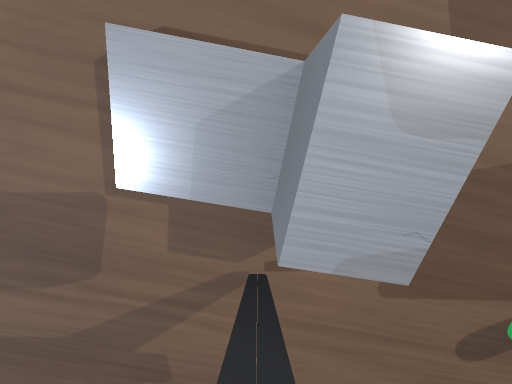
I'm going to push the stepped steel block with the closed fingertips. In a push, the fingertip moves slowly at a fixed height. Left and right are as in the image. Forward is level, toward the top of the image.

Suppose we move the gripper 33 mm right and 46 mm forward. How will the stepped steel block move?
It slides, and turns counterclockwise by about 20° (seen from above).

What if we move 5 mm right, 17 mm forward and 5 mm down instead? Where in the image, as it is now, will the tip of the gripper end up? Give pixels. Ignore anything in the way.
(269, 240)

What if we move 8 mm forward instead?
(257, 263)

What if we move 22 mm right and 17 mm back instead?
(302, 306)

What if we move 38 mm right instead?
(340, 278)
